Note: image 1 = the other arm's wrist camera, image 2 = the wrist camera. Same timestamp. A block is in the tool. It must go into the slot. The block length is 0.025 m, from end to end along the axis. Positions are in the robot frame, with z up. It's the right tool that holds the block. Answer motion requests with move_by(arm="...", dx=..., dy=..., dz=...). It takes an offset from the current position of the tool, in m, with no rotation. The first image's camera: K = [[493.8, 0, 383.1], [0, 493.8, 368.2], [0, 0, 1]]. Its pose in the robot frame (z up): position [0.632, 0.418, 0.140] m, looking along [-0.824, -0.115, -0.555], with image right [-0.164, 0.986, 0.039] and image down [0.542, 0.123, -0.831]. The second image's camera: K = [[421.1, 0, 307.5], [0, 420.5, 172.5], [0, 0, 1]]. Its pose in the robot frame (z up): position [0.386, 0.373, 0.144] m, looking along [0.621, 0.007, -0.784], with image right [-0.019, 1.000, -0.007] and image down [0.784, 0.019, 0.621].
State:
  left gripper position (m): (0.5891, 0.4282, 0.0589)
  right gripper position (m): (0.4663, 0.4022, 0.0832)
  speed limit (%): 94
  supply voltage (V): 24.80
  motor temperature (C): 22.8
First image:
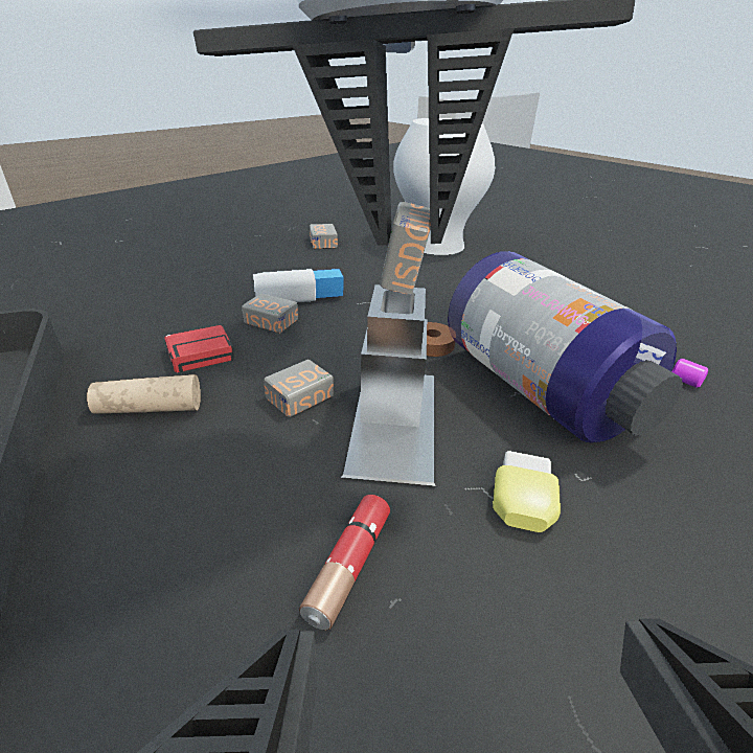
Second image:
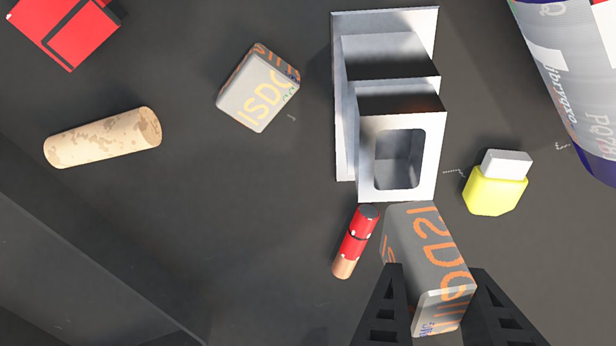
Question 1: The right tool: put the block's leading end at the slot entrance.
move_by(arm="right", dx=-0.0104, dy=-0.0007, dz=-0.0141)
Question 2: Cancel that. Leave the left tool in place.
move_by(arm="left", dx=0.0000, dy=0.0000, dz=0.0000)
